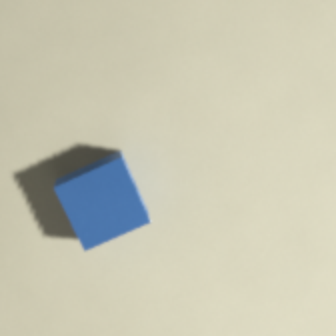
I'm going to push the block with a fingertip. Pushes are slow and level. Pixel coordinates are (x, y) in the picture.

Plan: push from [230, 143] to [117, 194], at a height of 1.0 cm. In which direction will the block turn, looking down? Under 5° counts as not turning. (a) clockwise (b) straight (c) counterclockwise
b
